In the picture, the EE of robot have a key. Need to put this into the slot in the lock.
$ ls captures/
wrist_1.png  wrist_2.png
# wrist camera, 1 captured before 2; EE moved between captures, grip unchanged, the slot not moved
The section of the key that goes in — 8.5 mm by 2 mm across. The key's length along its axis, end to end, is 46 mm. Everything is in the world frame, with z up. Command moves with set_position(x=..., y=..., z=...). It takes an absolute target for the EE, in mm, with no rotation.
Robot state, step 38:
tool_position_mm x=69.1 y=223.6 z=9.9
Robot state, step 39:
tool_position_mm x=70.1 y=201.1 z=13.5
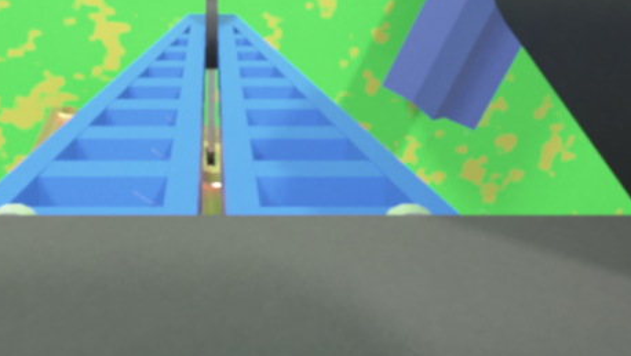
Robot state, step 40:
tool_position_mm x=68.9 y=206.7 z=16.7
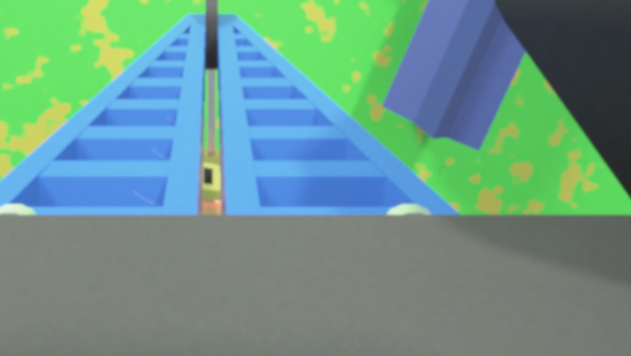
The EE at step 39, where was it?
x=70.1 y=201.1 z=13.5
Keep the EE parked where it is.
set_position(x=68.9, y=206.7, z=16.7)
